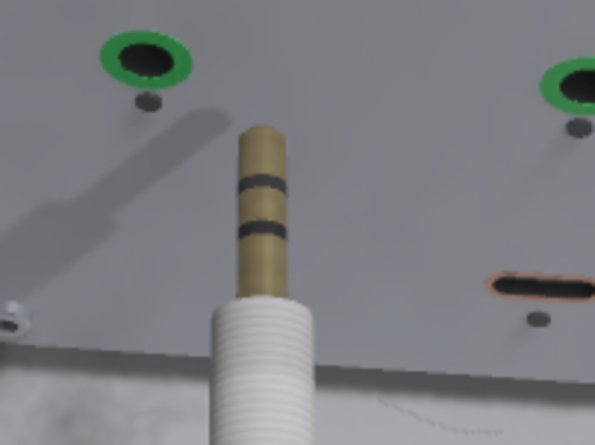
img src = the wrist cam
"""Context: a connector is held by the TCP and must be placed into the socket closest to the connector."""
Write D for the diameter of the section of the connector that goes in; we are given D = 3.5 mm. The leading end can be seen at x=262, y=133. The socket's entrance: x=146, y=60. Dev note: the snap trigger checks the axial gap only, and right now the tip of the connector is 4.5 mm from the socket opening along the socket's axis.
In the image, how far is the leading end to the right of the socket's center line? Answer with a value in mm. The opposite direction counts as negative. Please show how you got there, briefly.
Leading end at x=262, y=133, socket at x=146, y=60
Gap along the axis ≈ 4.5 mm
Pushed straight in, it lands at x=266, y=83
Its miss has a component of 121.8 px to the right
Scale that way ≈ 13.44 px/mm
Offset = 121.8 / 13.44 = 9.1 mm
Answer: 9.1
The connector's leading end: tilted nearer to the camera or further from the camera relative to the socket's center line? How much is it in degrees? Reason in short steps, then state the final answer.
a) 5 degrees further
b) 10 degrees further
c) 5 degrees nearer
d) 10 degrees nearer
If it were straight, the connector would be seen about 55° from end-on
It's seen about 60° from end-on
Its tail end leans 60 - 55 = 5° further from the camera, so its leading end points nearer to the camera
Answer: c
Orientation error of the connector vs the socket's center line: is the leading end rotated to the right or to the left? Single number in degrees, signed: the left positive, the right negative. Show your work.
Leading end at x=262, y=133
20 mm back along its center line: x=262, y=408
If it were straight, that would be at x=240, y=395
The difference has a component of 24.1 px to the right
At about 15.51 px/mm, that's 24.1 / 15.51 = 1.6 mm
Its tail end leans asin(1.6 / 20) = 5° that way, so its leading end points to the left
Answer: 5
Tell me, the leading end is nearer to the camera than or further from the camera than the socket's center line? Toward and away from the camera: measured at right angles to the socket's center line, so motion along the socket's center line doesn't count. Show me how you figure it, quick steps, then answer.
Leading end at x=262, y=133, socket at x=146, y=60
Gap along the axis ≈ 4.5 mm
Pushed straight in, it lands at x=266, y=83
Its miss has a component of 9.4 px further from the camera
Scale that way ≈ 8.17 px/mm
Offset = 9.4 / 8.17 = 1.2 mm
Answer: Further
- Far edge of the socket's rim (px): x=145, y=77
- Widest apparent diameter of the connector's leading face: 33 px
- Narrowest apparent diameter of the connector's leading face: 17 px
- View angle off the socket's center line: 53 degrees
